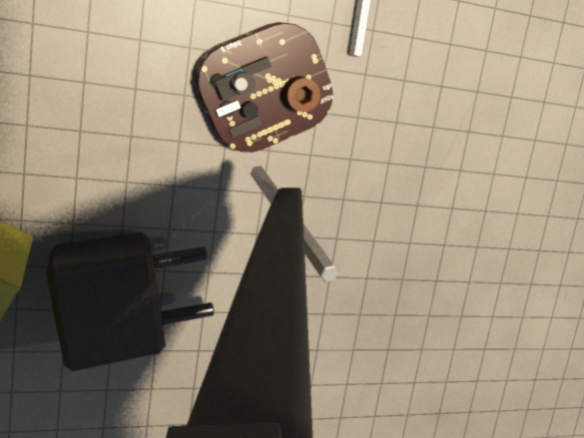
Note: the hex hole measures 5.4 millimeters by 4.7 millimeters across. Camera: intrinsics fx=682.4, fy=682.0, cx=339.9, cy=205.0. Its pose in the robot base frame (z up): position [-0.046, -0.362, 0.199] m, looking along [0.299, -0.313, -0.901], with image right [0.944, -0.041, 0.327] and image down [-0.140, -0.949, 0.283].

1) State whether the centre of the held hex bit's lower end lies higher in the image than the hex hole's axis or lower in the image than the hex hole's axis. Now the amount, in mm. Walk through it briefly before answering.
Tip at (257, 172), hex hole at (304, 95)
Gap along the axis ≈ 11.6 mm
Pushed straight in, it lands at (248, 162)
Its miss has a component of 63.8 px down in the image
Scale that way ≈ 3.31 px/mm
Offset = 63.8 / 3.31 = 19.3 mm
Answer: lower, 19.3 mm
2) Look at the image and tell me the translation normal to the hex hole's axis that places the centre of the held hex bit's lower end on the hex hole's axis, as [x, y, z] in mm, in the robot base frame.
[18.3, 18.5, 0.0]
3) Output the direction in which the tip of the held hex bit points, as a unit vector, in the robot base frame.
[-0.07, 0.20, -0.98]
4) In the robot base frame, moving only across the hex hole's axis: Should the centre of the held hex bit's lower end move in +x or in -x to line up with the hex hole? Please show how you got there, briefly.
Move right ≈ 17.5 mm, along [1.00, -0.04, 0.00]
Move down in the image ≈ -19.3 mm, along [-0.04, -1.00, 0.00]
x: 17.5 × 1.0 + -19.3 × -0.04 = 18.3 mm
Answer: +x
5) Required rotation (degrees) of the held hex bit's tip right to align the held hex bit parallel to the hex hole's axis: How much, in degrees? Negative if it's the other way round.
4
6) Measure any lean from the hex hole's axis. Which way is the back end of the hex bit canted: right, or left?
It's canted right.
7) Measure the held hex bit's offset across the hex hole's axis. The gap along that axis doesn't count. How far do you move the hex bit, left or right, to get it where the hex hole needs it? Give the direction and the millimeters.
17.5 mm right
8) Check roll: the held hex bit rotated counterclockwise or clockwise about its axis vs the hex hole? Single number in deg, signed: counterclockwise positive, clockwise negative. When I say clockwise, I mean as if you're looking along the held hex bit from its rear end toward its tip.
-15
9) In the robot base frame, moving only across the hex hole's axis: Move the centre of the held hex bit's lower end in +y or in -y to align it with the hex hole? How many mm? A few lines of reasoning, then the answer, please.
Move right ≈ 17.5 mm, along [1.00, -0.04, 0.00]
Move down in the image ≈ -19.3 mm, along [-0.04, -1.00, 0.00]
y: 17.5 × -0.04 + -19.3 × -1.0 = 18.6 mm
Answer: +y, 18.6 mm
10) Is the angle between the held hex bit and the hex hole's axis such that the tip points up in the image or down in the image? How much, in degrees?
up, 11°
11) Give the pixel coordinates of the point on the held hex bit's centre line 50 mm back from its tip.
(323, 264)
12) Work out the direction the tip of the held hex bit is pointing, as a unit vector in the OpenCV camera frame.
[-0.39, -0.46, 0.80]
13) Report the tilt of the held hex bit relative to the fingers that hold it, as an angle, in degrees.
22°
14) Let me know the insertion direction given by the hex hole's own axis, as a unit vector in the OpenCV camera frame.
[-0.33, -0.28, 0.90]
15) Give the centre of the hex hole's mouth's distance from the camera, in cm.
20.6 cm
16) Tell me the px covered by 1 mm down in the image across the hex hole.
3.4
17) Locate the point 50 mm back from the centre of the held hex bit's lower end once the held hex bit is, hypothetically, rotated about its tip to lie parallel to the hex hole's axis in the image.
(307, 227)
